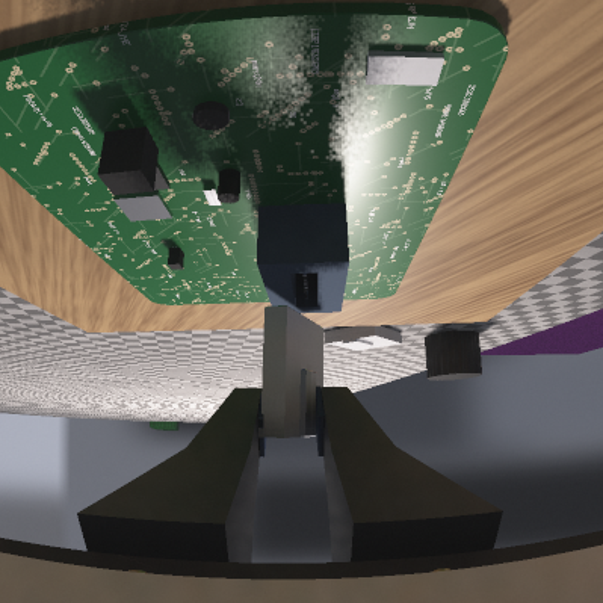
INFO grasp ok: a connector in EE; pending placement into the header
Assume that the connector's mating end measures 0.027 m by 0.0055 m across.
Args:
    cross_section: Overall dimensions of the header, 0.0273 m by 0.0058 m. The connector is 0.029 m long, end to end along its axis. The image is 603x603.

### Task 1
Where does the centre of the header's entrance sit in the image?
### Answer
x=305, y=292
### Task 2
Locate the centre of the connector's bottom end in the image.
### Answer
x=296, y=317
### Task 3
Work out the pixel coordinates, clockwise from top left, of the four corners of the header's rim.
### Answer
x=290, y=273, x=318, y=272, x=318, y=307, x=296, y=307
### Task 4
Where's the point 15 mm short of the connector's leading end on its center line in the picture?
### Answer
x=295, y=378
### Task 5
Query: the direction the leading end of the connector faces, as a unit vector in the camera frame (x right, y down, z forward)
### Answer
[0.02, -0.98, 0.22]
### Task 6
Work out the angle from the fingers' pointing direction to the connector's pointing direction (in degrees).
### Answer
63
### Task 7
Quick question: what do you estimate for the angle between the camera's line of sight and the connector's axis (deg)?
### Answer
78
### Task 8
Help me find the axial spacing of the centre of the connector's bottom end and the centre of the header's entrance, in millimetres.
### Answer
3.6
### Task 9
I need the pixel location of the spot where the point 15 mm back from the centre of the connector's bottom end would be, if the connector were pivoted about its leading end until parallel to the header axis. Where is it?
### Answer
x=298, y=377
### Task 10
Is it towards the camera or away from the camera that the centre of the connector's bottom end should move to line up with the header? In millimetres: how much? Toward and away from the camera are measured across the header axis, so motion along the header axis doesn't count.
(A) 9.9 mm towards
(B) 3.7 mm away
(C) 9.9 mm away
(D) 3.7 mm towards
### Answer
A
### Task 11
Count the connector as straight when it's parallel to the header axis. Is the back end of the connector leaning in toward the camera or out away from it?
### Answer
away
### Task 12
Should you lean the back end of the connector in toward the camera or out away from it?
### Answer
toward
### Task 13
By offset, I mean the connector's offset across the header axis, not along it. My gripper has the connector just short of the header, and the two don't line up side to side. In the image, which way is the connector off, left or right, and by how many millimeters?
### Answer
Left, 2.3 mm
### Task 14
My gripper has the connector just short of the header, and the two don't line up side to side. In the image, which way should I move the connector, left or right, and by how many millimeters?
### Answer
Right, 2.3 mm
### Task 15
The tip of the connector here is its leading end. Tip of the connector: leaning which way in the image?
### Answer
Right
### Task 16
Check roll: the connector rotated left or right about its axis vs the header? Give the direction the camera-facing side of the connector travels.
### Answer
left
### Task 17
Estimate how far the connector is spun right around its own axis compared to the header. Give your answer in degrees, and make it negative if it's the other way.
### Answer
-18
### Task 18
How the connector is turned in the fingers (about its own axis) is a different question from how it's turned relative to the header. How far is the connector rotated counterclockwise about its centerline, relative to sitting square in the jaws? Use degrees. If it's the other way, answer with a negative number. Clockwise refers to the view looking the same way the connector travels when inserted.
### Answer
21
